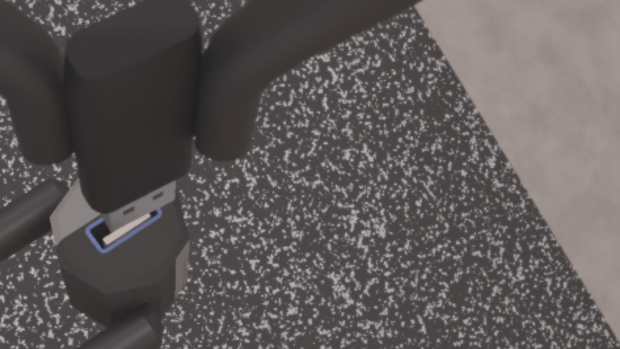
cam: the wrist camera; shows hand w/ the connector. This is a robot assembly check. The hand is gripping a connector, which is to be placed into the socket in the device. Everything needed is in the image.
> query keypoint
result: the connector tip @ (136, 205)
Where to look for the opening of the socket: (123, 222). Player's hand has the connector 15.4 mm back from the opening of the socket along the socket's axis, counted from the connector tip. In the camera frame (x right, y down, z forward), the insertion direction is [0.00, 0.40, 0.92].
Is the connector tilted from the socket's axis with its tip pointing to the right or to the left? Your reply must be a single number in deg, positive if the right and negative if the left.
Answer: -1
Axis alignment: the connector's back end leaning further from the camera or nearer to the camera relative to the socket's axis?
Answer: Nearer
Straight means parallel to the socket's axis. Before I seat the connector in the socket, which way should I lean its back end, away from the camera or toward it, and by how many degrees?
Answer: Away from the camera, by 2 degrees.
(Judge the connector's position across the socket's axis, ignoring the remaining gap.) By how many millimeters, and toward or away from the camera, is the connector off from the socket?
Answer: 3.9 mm toward the camera.
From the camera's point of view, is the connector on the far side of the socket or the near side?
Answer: The near side
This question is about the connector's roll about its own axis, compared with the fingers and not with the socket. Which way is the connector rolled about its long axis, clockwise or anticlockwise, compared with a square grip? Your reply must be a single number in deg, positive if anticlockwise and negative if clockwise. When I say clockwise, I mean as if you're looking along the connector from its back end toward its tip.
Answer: 28
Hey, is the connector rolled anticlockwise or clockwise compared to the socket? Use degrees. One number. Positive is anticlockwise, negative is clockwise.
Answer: -6
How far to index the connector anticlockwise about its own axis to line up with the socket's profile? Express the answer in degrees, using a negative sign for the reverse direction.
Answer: 6
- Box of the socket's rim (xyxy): [88, 194, 159, 250]
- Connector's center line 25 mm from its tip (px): (135, 138)
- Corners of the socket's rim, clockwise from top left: (88, 230), (144, 194), (159, 213), (103, 250)
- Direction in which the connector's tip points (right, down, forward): [-0.02, 0.37, 0.93]
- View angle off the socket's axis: 23 deg
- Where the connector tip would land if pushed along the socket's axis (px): (139, 240)
